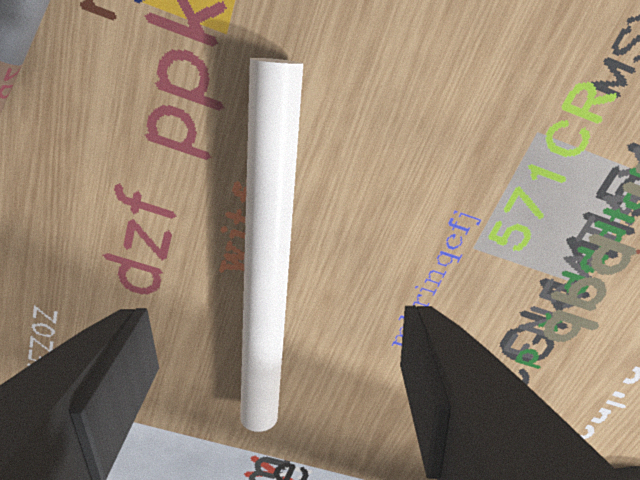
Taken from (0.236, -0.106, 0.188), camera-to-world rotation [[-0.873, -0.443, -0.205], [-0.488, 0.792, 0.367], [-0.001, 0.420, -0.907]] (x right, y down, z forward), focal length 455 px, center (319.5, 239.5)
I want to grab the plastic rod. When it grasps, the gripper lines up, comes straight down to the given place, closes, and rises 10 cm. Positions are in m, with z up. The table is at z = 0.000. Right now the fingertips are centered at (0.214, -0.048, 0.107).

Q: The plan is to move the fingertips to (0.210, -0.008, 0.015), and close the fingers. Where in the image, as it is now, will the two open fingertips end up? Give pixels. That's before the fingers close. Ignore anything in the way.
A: (200, 276) and (324, 275)

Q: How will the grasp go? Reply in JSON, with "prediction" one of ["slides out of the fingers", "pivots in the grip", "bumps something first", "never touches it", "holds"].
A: {"prediction": "slides out of the fingers"}

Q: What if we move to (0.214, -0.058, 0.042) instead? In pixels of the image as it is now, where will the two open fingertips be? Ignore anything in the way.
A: (228, 198) and (387, 196)

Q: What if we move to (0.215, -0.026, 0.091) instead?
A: (142, 360) and (344, 358)

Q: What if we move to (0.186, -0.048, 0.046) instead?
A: (287, 263) and (440, 262)
